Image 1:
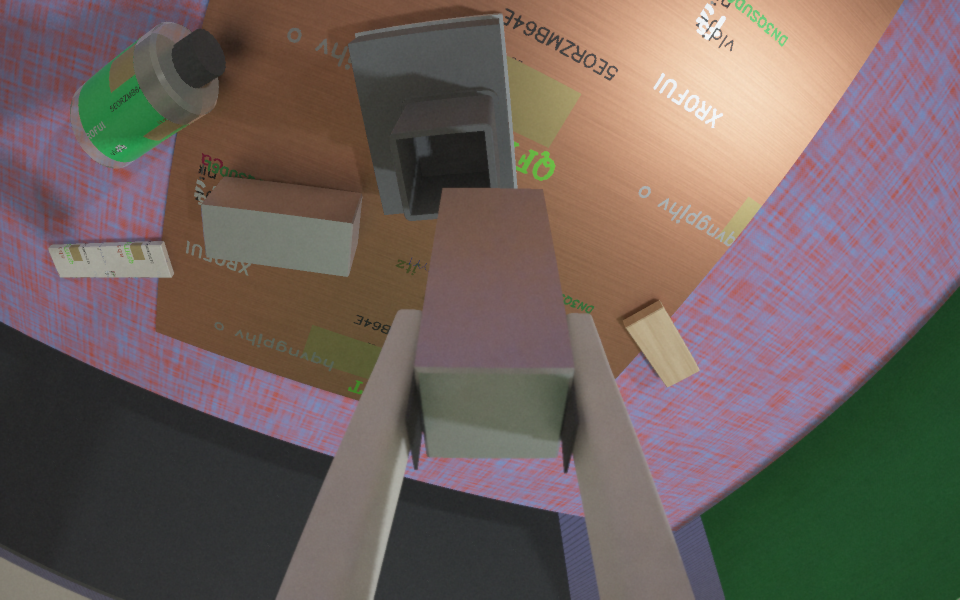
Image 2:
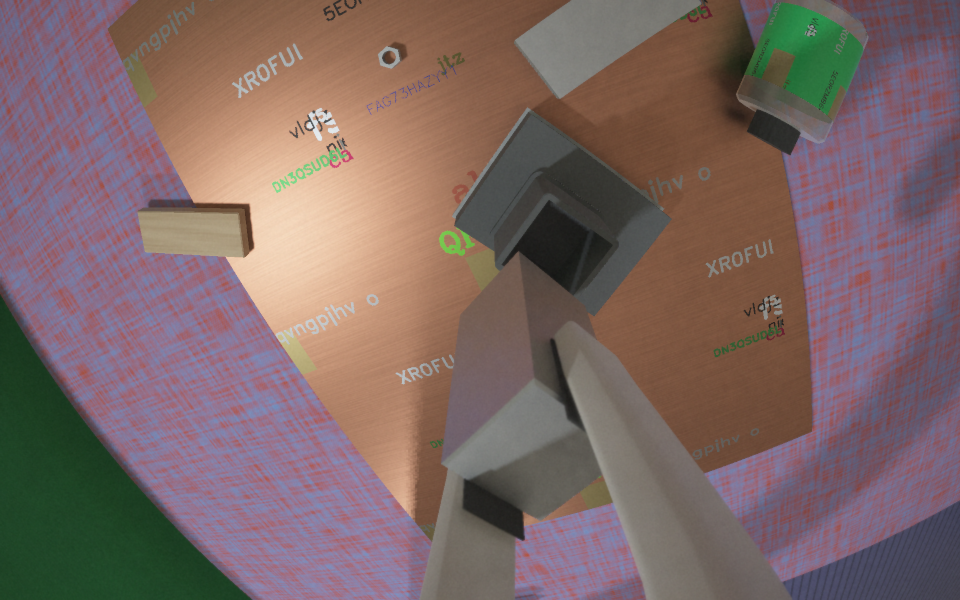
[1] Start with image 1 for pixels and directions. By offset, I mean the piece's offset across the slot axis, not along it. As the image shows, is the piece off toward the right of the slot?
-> Yes
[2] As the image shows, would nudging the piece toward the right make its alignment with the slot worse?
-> Yes
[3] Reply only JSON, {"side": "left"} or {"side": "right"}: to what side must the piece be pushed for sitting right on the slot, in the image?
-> {"side": "left"}
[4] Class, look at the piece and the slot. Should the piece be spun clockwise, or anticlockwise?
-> anticlockwise
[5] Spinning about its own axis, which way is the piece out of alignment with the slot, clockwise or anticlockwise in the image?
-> It's out clockwise.
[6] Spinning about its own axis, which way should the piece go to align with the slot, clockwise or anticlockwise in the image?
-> It should go anticlockwise.
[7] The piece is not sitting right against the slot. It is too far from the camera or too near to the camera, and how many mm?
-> Too far from the camera, by 3.3 mm.
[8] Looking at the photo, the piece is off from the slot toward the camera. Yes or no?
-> No
